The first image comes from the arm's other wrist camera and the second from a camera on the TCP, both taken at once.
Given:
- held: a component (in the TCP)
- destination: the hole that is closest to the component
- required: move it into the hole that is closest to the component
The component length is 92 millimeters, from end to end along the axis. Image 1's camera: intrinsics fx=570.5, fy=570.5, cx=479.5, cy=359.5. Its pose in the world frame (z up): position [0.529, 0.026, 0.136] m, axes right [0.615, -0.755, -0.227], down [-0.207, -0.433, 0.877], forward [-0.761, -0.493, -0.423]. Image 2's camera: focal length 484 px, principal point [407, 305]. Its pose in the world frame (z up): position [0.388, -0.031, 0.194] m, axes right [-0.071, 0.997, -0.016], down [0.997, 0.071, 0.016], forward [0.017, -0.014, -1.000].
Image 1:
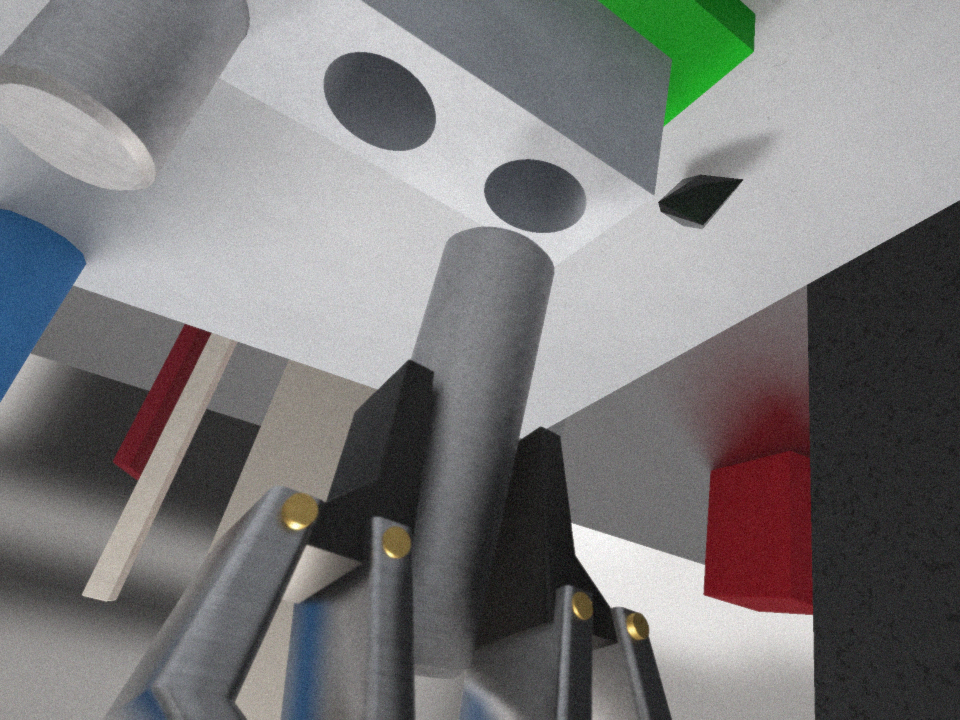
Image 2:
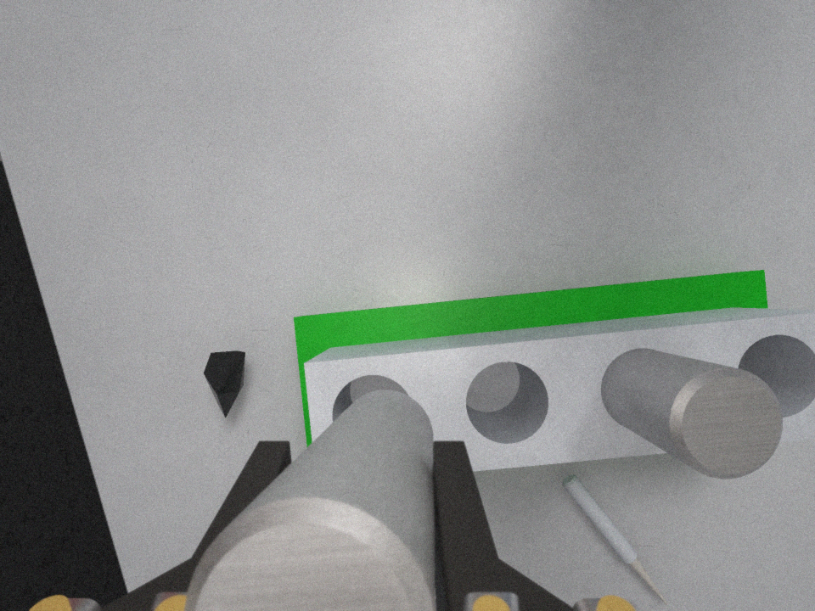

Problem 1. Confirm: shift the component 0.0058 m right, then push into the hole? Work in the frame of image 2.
No. That move goes the wrong way. Swing the component's back end 2 degrees right and 3 degrees down in the image, pivoting on its tip. Shift the component 0.0058 m left. Then slide it straight in.
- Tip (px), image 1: [500, 256]
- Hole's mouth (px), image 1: [534, 199]
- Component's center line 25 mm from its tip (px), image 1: [477, 346]
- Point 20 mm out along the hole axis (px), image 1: [519, 258]
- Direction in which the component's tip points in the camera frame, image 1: [0.23, -0.90, 0.36]
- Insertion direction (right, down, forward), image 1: [0.23, -0.88, 0.42]
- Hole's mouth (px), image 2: [373, 415]
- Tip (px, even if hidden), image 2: [386, 436]
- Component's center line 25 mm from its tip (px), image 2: [376, 460]
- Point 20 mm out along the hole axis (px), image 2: [367, 431]
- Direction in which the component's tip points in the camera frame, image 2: [0.05, 0.04, 1.00]
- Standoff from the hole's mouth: 0.0231 m
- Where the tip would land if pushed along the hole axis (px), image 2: [390, 417]
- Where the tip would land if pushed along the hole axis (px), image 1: [519, 186]
